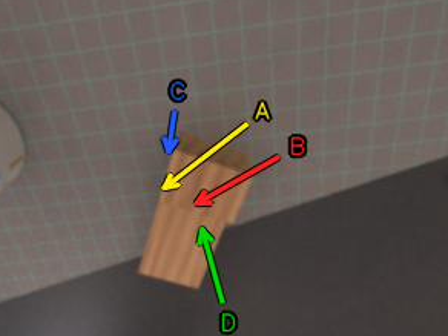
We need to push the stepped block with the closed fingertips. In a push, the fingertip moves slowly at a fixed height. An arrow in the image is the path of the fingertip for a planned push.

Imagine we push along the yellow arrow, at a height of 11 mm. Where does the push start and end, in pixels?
From [246, 124] to [164, 187]

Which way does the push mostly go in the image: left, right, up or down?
left

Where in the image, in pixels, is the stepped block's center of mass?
[194, 206]

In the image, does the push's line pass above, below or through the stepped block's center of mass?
Above it

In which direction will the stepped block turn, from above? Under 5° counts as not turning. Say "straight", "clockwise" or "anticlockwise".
anticlockwise
